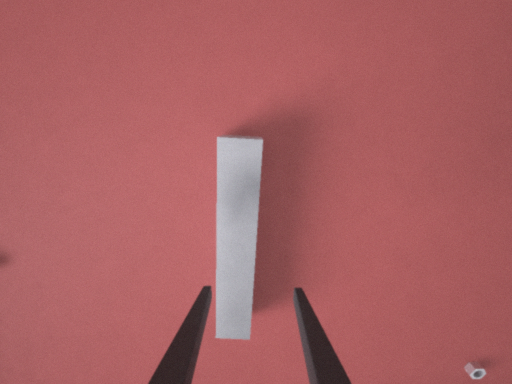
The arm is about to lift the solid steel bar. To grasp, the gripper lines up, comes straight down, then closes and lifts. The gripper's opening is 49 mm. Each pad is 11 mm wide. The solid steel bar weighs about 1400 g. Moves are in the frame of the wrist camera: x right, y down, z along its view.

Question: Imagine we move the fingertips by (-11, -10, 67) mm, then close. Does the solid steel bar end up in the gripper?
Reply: Yes

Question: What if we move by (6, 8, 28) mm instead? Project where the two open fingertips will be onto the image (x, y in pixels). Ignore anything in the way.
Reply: (227, 285) and (295, 287)

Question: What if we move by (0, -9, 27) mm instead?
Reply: (219, 263) and (287, 264)
